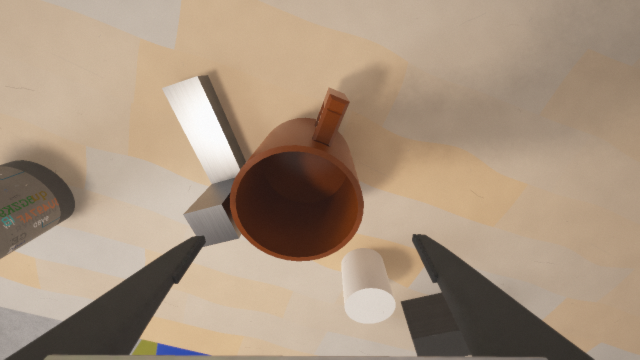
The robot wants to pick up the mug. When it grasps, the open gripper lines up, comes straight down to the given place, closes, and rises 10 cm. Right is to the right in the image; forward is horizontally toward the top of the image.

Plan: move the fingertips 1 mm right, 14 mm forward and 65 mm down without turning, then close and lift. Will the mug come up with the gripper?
Yes

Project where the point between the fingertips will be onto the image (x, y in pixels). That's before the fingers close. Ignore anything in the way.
[314, 165]

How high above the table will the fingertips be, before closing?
39 mm

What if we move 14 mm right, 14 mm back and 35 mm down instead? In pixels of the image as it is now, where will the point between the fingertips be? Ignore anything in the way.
[333, 221]

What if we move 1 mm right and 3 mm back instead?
[309, 242]

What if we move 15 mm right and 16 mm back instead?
[336, 262]

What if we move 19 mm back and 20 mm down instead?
[310, 242]

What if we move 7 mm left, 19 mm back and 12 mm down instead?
[297, 251]

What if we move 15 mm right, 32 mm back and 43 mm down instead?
[333, 236]

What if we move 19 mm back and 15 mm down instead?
[309, 247]

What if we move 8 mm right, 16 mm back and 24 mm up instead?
[322, 300]
